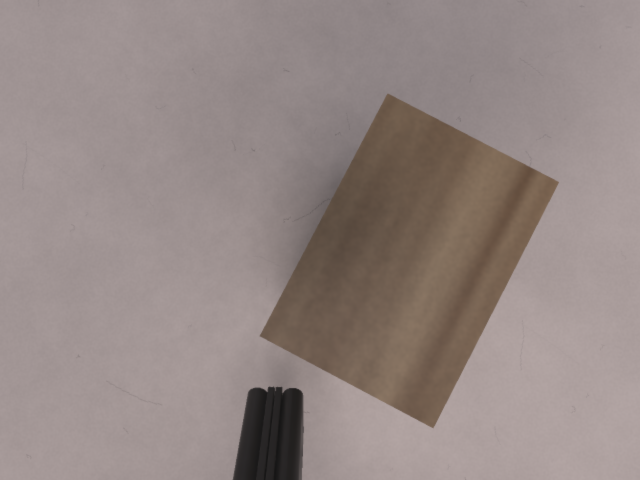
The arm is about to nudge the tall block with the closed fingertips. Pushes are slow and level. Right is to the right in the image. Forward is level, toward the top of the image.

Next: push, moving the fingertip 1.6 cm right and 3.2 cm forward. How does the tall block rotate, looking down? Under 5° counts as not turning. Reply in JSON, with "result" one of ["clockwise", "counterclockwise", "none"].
{"result": "clockwise"}
